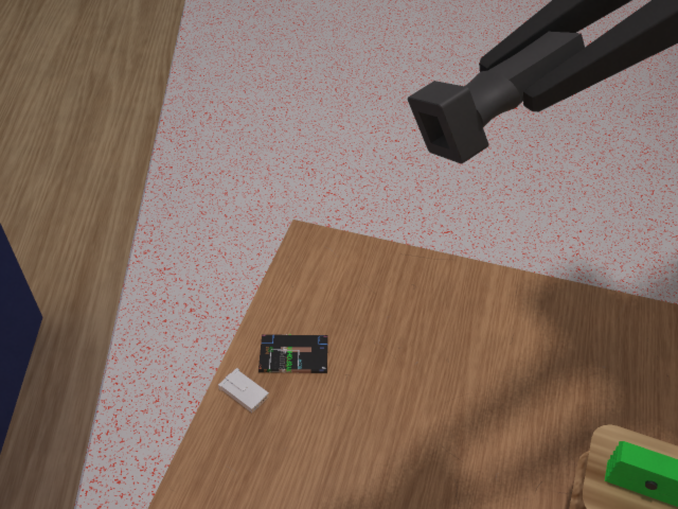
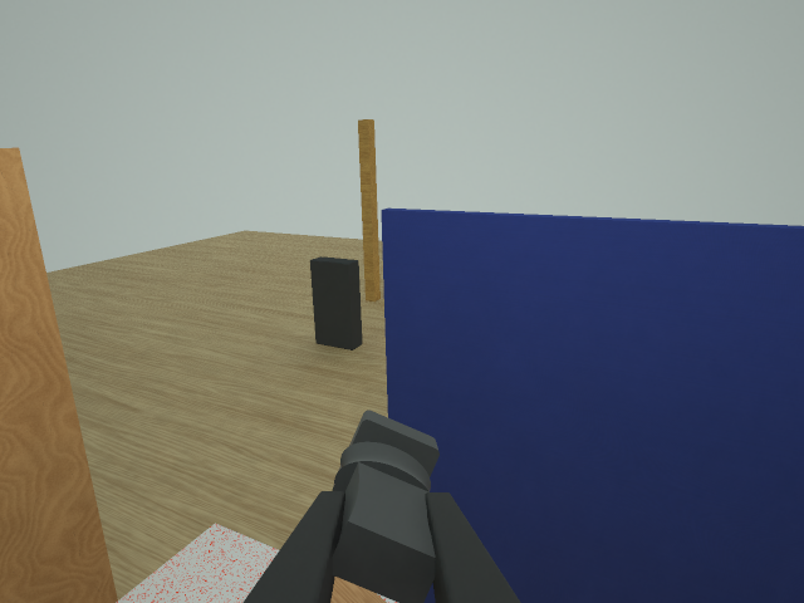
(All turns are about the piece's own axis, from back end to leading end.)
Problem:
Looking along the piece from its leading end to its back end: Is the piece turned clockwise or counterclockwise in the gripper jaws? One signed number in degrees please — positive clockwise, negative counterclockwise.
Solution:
-23

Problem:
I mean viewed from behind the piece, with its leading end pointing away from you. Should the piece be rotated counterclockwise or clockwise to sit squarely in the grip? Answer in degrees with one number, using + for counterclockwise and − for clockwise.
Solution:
23

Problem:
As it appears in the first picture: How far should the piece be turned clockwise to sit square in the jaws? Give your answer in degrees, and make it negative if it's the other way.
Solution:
23

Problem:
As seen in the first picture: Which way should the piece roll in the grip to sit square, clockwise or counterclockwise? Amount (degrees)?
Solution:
23° clockwise
